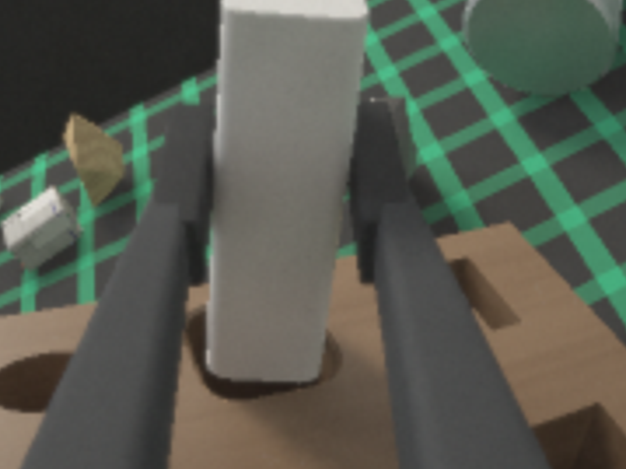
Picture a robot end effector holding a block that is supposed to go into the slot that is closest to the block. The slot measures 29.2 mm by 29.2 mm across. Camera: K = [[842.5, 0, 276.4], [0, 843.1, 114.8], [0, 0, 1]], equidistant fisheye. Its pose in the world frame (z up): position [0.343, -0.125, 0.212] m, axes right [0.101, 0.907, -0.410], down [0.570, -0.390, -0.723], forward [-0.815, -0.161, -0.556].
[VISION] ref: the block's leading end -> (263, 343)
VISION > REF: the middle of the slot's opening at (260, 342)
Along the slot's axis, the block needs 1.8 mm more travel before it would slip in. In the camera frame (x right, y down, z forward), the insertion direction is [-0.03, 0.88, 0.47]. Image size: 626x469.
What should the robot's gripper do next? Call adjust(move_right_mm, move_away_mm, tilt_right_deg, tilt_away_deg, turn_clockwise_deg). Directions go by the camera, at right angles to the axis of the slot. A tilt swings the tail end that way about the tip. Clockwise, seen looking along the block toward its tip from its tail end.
adjust(-0.7, 2.2, -3, -1, -19)

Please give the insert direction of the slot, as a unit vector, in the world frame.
[0.11, -0.45, -0.89]

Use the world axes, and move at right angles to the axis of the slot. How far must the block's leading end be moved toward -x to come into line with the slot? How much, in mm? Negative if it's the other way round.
2.2

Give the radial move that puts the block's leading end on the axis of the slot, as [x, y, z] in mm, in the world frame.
[-2.2, -0.6, 0.0]

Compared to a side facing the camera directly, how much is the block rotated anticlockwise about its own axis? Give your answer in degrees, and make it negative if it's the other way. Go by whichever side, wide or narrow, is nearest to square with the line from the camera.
3
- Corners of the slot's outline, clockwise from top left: (178, 311), (301, 288), (349, 373), (213, 404)
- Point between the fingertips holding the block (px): (280, 131)
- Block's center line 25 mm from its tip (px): (272, 249)
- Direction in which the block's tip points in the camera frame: [-0.07, 0.89, 0.46]
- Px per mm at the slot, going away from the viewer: 3.2
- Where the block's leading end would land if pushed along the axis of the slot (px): (263, 349)
